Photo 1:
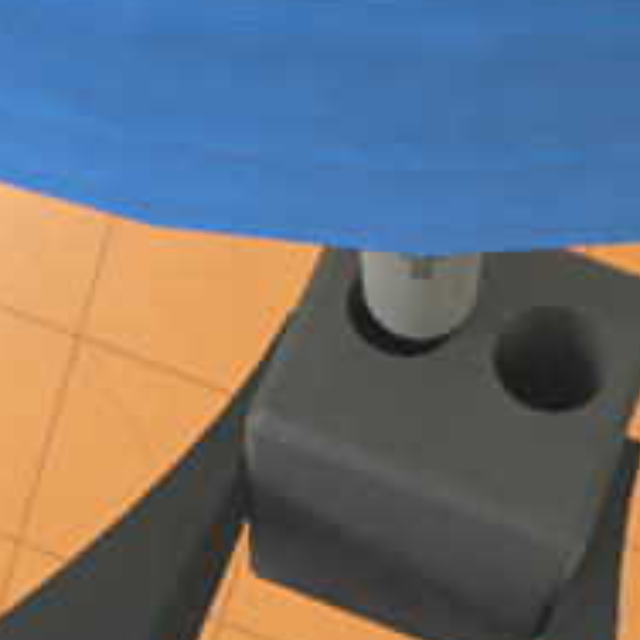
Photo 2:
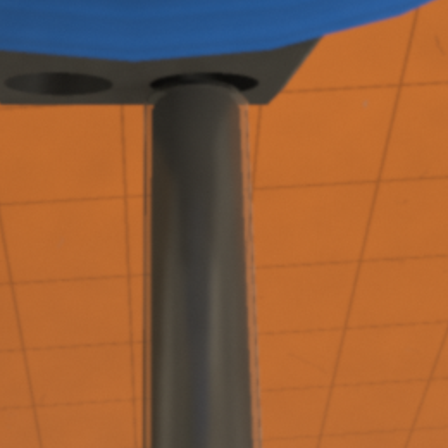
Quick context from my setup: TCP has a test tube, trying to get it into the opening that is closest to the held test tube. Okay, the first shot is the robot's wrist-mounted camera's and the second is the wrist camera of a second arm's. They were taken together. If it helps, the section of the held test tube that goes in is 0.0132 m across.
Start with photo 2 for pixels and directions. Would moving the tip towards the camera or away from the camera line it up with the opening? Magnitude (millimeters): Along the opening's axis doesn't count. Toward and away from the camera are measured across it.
towards, 2.1 mm
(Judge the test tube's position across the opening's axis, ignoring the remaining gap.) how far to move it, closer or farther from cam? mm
closer, 2.1 mm
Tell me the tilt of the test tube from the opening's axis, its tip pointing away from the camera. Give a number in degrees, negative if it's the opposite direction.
14
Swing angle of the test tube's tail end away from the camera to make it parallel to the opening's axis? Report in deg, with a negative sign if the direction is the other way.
14
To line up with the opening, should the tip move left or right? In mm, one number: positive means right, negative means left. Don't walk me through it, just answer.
1.1
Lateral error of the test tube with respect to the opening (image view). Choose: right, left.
Left
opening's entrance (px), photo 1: (405,303)
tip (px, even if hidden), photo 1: (420,285)
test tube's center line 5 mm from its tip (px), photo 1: (420,274)
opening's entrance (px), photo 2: (204,84)
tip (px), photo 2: (195,99)
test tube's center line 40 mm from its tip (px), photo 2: (201,426)
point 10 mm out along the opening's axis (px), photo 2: (205,163)
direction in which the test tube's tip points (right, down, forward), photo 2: [0.01, -0.92, 0.39]
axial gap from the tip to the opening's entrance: 1.5 mm
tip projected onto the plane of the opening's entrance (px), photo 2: (195,88)
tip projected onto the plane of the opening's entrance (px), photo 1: (419,291)
